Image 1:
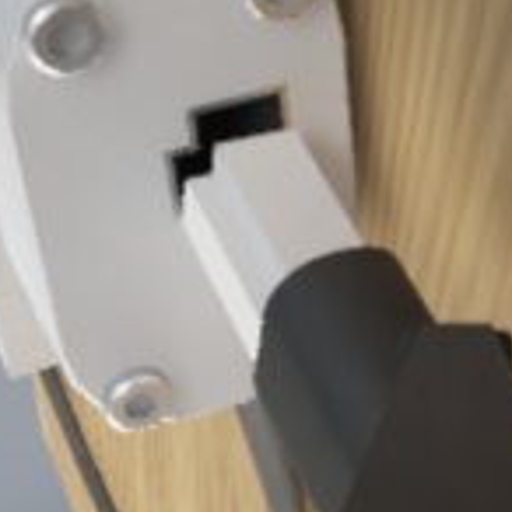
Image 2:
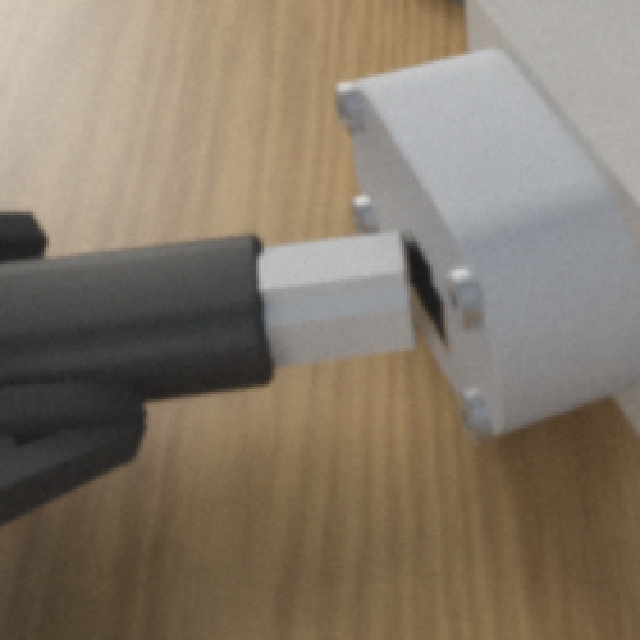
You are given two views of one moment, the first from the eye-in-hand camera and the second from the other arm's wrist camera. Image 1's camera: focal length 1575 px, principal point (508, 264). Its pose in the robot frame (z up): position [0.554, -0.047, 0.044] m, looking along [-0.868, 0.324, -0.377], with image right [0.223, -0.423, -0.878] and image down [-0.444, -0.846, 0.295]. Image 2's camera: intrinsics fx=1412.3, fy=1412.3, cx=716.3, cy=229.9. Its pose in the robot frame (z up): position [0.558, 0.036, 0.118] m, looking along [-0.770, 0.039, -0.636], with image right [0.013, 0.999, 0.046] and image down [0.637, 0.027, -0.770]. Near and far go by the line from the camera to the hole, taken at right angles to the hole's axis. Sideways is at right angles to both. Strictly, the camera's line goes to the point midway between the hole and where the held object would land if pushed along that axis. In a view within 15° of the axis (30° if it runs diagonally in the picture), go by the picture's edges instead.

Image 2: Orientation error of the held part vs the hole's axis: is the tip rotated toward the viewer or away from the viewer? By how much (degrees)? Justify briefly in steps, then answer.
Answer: If it were straight, the held part would be seen about 79° from end-on
It's seen about 90° from end-on
Its back end leans 90 - 79 = 11° away from the viewer, so its tip points toward the viewer
Final answer: 11 degrees toward
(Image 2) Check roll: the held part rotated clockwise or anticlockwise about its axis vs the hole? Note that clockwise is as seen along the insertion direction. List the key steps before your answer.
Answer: Across its tip, its midline runs from (403, 251) to (413, 328)
Matched to the hole, that would run from (404, 255) to (412, 324)
So it's rolled about 6° clockwise
Final answer: clockwise
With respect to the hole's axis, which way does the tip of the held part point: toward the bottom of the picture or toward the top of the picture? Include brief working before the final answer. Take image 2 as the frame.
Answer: Tip at (408, 289)
30 mm back along its center line: (119, 326)
If it were straight, that would be at (124, 375)
The difference has a component of 49.4 px toward the top of the picture
At about 9.67 px/mm, that's 49.4 / 9.67 = 5.1 mm
Its back end leans asin(5.1 / 30) = 10° that way, so its tip points toward the bottom of the picture
Final answer: down
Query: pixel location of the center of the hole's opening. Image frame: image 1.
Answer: (245, 166)
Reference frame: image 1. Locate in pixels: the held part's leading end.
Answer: (248, 186)
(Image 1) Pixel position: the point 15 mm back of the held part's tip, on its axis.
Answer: (323, 322)
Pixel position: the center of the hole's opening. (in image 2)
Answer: (425, 292)
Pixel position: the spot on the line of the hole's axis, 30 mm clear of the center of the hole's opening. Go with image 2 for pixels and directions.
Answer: (143, 378)
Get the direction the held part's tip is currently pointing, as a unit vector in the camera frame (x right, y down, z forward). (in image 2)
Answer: [0.97, -0.12, 0.21]
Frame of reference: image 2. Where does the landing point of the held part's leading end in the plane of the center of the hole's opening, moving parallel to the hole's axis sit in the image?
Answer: (422, 284)
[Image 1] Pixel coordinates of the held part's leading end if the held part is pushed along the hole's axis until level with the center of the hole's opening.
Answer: (240, 175)
